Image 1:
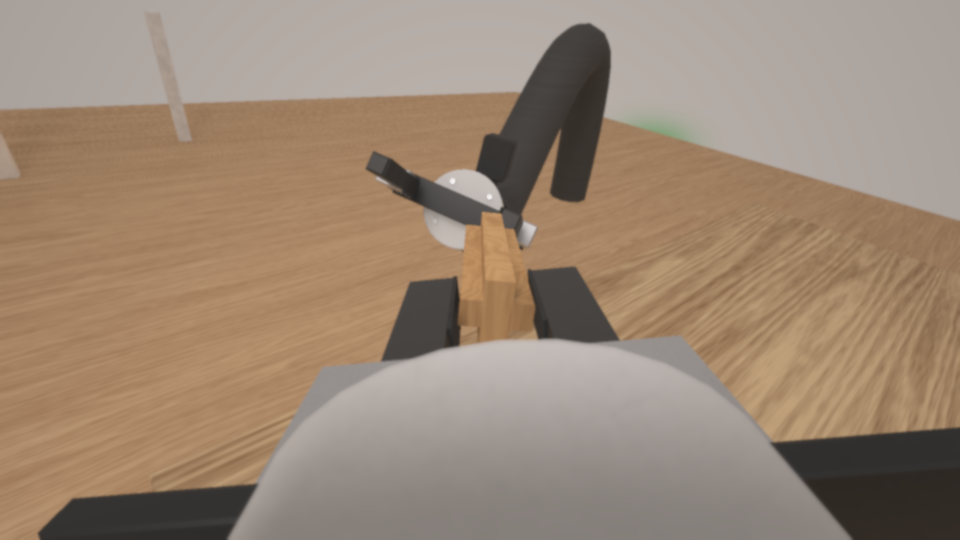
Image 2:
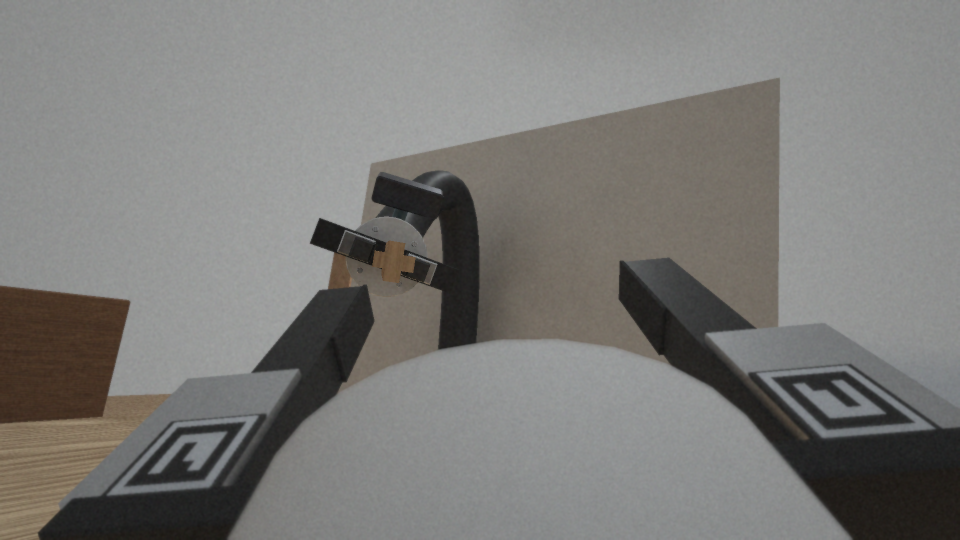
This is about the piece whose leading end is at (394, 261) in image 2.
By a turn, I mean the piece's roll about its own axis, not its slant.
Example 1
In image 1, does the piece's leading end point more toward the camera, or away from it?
away
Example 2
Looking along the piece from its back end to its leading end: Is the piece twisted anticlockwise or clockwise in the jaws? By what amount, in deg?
clockwise, 11°
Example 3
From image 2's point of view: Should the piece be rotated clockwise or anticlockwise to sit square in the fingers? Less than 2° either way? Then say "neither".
clockwise
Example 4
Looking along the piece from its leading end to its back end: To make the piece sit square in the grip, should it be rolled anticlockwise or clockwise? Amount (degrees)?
clockwise, 11°
